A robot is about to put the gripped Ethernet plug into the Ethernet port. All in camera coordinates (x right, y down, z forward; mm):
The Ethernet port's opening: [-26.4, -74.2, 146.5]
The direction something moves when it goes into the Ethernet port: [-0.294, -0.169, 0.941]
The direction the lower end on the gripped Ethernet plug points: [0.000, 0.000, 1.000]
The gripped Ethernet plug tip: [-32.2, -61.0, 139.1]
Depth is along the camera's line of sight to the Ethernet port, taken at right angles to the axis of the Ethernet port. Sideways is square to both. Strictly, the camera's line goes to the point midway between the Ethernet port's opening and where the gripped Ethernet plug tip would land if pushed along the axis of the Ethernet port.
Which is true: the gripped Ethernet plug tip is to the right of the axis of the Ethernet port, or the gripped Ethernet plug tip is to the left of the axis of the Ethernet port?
left
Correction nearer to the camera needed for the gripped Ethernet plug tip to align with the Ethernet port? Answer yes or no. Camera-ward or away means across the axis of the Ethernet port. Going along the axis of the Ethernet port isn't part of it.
no
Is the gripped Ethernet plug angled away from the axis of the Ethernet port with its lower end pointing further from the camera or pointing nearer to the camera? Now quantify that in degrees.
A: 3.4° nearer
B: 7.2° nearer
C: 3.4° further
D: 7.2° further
A
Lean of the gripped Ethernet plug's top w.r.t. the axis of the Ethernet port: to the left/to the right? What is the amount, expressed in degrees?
left, 19.5°
